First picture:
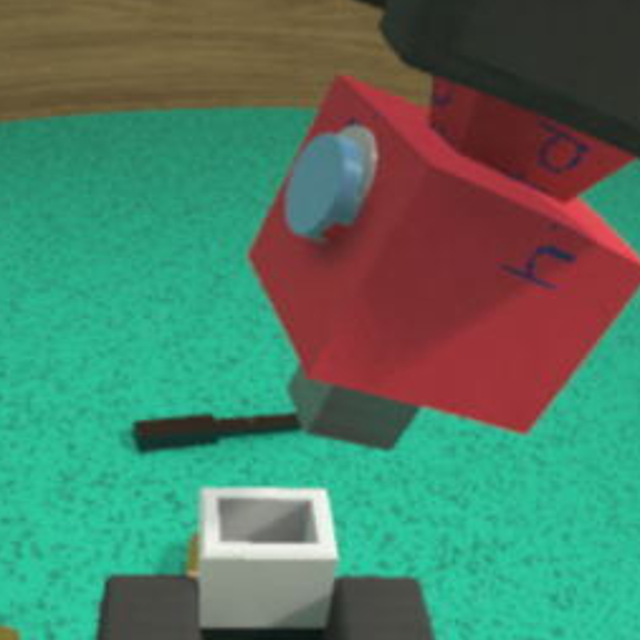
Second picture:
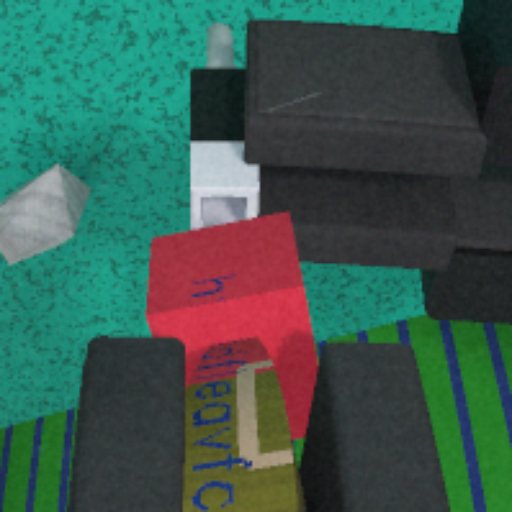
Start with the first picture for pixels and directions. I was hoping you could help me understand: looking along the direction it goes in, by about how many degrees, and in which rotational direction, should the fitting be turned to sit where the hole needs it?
12° clockwise
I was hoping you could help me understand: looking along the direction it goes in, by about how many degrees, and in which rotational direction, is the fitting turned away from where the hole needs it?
12° counterclockwise
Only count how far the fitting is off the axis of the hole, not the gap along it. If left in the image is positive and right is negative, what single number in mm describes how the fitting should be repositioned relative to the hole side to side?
+4.7 mm
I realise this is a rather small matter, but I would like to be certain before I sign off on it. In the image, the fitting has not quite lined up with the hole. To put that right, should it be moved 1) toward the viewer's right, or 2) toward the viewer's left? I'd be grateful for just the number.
2
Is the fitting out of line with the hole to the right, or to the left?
right
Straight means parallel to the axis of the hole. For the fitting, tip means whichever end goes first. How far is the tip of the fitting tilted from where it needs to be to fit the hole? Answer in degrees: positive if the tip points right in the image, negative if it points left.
-20°
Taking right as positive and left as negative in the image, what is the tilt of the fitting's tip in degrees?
-20°
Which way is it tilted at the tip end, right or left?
left
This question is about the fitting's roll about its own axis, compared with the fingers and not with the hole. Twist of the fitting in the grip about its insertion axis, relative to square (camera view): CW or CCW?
CCW
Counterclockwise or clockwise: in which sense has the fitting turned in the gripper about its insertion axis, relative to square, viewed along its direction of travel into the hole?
Counterclockwise
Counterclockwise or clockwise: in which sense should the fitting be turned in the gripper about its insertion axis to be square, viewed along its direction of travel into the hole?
Clockwise
